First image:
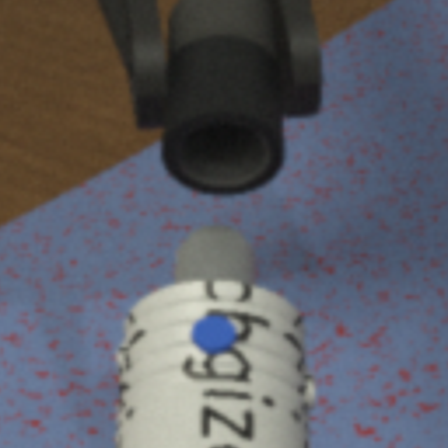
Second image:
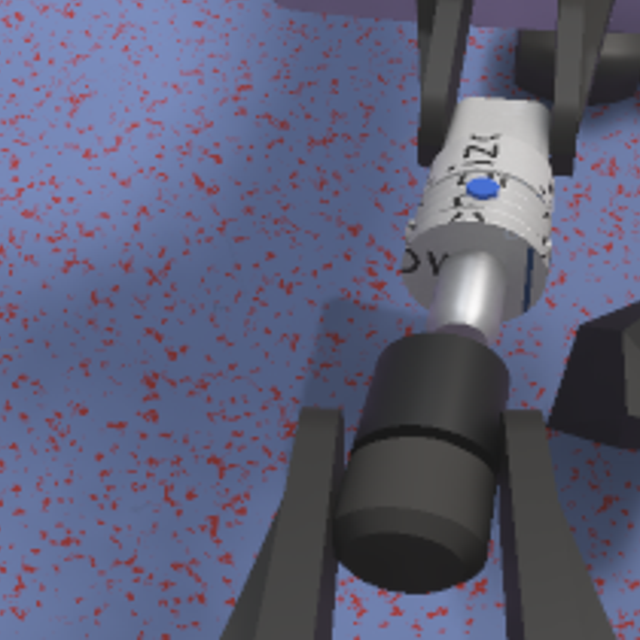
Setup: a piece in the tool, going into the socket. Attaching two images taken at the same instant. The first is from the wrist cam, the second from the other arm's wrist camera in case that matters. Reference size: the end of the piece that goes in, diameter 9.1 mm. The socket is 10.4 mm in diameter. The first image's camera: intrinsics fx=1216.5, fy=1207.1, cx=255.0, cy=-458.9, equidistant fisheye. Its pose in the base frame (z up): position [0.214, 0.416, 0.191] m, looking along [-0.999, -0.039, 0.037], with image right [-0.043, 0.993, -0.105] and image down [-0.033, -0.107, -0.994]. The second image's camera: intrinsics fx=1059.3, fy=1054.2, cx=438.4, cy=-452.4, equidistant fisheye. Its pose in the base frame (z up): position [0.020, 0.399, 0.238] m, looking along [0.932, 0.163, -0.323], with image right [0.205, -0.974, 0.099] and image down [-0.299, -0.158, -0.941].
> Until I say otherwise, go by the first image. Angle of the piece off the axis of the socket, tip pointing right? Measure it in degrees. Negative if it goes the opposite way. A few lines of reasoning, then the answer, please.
Tip at (216, 243)
20 mm back along its center line: (214, 376)
If it were straight, that would be at (217, 376)
The difference has a component of 2.9 px left
At about 9.69 px/mm, that's 2.9 / 9.69 = 0.3 mm
Its rear end leans asin(0.3 / 20) = 1° that way, so its tip points right
=> 1
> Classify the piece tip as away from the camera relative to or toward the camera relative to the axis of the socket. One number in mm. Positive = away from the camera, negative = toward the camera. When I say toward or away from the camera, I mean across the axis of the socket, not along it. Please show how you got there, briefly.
The first image: tip at (216, 243), socket at (223, 155)
The second image: tip at (459, 341), socket at (442, 377)
Let g be the gap along the axis, d the offset away from the first image's camera, and s the offset to the right in the first image
s ≈ -0.8 mm
In the first image it looks 10.8 mm out along the axis: 0.7 g + 0.71 d = 10.8
In the second image it looks 5.0 mm out along the axis: 0.72 g - 0.7 d - 0.06 s = 5.0
Solving: g = 11.1 mm, d = 4.3 mm
=> 4.3
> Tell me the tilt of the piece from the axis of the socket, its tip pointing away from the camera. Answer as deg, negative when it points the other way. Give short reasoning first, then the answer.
Tip at (216, 243)
20 mm back along its center line: (214, 376)
If it were straight, that would be at (217, 376)
The difference has a component of 0.3 px toward the camera
At about 5.05 px/mm, that's 0.3 / 5.05 = 0.1 mm
Its rear end leans asin(0.1 / 20) = 0° that way
=> 0
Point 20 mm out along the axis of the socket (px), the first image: (224, 277)
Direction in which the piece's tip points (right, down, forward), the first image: [-0.01, -0.27, 0.96]
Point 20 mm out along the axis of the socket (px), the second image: (462, 274)
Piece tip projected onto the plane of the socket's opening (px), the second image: (448, 401)
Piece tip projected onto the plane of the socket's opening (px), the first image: (216, 178)
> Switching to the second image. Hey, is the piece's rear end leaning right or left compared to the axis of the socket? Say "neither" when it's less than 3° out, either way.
neither
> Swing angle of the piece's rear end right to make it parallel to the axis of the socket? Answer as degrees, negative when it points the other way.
-1
